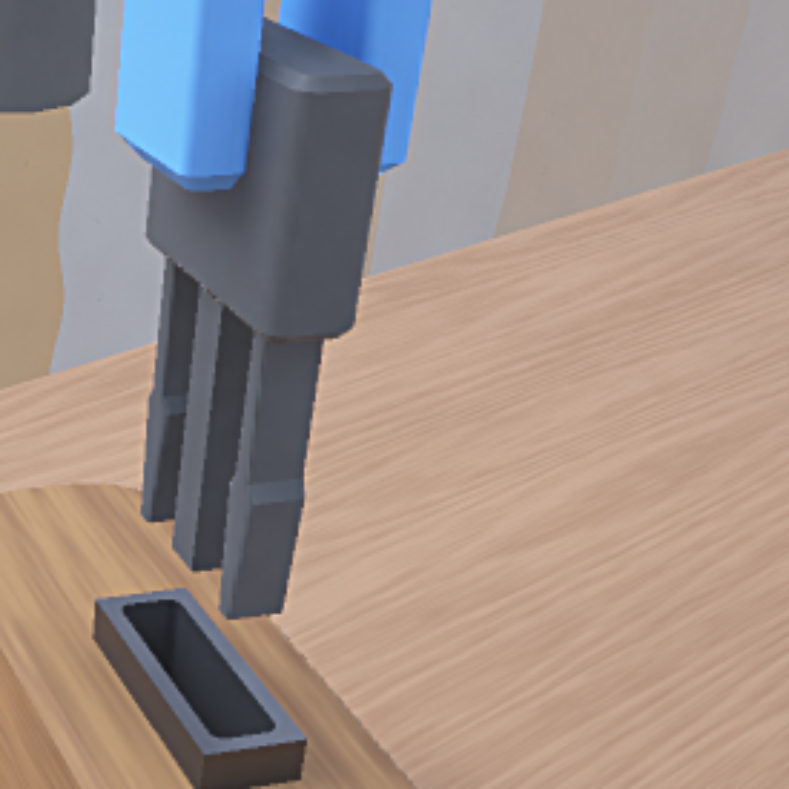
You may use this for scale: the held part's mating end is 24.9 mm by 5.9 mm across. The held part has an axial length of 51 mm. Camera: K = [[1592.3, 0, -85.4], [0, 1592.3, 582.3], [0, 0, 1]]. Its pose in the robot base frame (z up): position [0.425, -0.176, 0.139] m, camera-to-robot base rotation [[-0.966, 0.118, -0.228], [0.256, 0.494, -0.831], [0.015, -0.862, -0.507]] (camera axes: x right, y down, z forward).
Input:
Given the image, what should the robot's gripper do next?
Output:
It's lined up and straight, so slide it straight in.

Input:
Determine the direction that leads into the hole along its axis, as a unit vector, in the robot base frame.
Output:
[0.00, 0.00, -1.00]

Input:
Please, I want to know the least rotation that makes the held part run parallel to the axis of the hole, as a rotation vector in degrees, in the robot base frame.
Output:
[0, 0, 0]

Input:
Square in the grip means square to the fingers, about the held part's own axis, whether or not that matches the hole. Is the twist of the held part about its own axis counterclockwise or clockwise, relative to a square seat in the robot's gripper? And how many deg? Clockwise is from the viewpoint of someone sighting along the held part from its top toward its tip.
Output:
0°
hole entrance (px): (194, 664)
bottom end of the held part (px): (208, 560)
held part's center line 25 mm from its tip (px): (236, 327)
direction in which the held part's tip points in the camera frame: [-0.01, 0.86, 0.51]

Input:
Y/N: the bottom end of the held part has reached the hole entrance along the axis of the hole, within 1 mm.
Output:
no
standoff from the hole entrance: 12 mm
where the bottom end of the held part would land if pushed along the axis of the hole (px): (195, 662)
